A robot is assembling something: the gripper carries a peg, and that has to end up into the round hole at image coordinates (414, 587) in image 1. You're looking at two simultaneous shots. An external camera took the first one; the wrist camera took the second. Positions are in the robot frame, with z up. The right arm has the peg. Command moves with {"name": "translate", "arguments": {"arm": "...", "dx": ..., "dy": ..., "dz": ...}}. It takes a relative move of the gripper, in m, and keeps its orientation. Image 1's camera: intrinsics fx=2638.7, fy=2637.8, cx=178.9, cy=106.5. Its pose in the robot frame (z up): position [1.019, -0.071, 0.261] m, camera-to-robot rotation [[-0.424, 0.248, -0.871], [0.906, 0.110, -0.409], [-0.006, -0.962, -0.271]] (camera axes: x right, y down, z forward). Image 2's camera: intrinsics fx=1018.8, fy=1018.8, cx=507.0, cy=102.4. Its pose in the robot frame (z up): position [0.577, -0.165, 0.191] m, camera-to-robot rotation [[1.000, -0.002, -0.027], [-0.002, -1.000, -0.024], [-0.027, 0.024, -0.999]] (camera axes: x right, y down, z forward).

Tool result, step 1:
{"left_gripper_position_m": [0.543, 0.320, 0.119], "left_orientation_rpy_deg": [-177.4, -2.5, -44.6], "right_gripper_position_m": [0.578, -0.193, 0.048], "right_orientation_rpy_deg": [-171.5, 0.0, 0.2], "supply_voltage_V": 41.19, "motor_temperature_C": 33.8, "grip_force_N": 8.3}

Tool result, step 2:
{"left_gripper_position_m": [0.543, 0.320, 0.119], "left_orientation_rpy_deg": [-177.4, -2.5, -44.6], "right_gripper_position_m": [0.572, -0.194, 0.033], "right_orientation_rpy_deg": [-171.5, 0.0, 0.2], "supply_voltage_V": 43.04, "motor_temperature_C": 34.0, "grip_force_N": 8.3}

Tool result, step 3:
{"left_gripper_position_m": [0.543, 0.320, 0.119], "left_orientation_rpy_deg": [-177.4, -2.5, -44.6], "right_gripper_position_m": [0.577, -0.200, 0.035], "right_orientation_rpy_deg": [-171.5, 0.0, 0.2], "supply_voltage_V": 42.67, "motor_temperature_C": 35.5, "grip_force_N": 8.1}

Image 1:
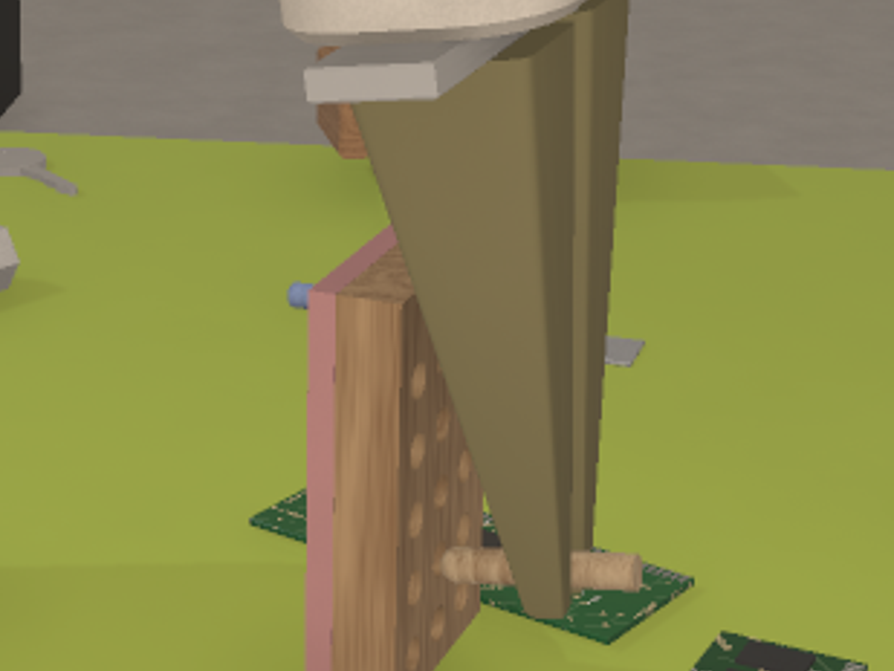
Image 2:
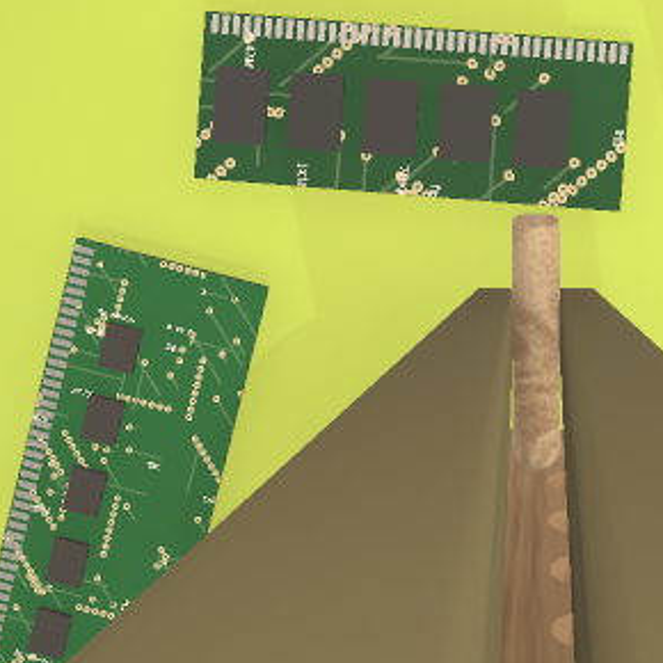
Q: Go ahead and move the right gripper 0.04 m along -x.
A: {"name": "translate", "arguments": {"arm": "right", "dx": -0.040, "dy": 0.000, "dz": 0.000}}
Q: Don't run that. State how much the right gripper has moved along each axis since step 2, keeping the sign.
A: [0.005, -0.006, 0.002]
